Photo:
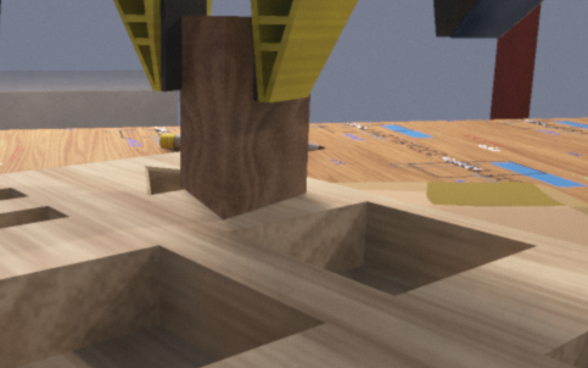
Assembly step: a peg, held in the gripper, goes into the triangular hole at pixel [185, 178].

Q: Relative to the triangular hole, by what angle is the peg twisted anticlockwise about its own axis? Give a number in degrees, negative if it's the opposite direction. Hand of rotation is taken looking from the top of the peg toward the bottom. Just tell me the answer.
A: 13
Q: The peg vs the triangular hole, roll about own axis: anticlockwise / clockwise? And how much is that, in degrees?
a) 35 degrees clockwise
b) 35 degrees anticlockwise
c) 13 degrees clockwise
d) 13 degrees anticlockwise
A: d
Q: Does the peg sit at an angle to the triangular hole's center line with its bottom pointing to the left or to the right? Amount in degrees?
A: 0 degrees
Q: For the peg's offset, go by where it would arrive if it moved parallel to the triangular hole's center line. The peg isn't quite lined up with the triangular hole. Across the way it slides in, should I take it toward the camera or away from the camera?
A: away
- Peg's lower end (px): [236, 198]
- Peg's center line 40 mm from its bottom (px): [239, 38]
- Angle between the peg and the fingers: 0 degrees
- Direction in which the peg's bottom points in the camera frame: [-0.01, 0.97, 0.23]
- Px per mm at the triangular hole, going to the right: 3.4
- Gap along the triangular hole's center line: 0 mm
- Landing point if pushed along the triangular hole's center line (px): [236, 199]
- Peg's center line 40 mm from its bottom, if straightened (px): [238, 38]
